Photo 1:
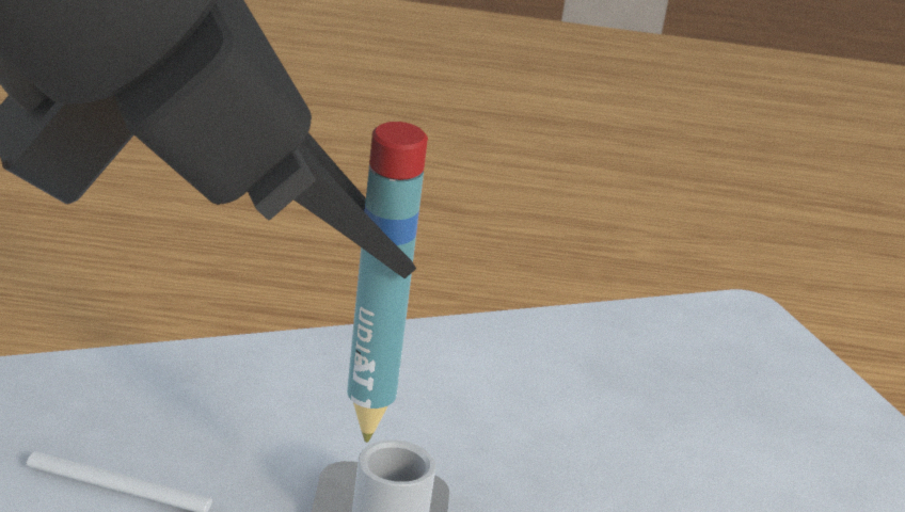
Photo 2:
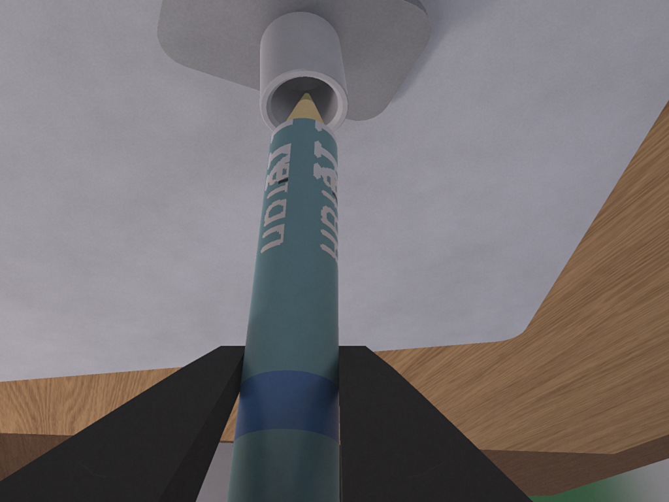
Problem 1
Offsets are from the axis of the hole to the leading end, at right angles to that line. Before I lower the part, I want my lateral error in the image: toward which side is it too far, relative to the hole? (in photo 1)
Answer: The left.

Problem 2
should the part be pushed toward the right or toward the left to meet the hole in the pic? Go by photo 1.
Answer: toward the right

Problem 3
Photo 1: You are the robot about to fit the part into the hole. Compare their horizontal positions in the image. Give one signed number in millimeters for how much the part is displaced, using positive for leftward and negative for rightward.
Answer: +11 mm

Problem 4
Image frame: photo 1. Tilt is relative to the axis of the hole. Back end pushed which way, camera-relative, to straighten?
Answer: Away from the camera.

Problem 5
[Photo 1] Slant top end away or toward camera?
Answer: away

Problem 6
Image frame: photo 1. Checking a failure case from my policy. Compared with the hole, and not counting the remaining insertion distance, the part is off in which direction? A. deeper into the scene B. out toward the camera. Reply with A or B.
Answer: B

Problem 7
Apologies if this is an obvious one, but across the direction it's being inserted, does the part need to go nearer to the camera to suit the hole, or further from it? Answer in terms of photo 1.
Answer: further

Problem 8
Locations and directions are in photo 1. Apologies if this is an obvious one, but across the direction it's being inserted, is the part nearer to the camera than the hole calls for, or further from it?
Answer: nearer
